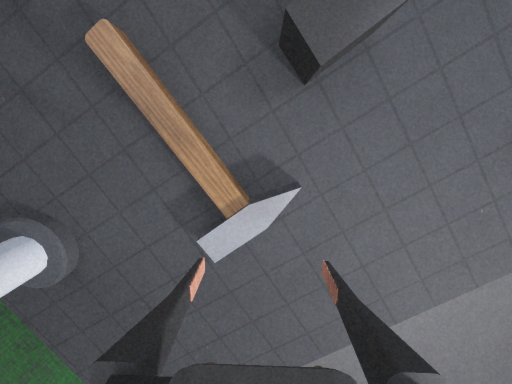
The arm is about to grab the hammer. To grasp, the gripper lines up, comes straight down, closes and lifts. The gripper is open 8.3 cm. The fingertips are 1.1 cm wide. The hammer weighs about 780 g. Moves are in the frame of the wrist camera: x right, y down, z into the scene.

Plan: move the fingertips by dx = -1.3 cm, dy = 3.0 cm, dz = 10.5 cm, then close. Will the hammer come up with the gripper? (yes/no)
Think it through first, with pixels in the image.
Open fingertips: (214, 261) and (285, 262)
Their height above the table: 0.8 cm
Way in: clear.
Between the pads: nothing. They close 0.6 cm to the side of it.
Answer: no

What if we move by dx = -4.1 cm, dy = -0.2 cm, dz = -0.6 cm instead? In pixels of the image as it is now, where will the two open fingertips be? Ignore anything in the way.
(143, 263) and (263, 266)

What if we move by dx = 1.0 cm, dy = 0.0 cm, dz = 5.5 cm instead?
(228, 245) and (316, 247)
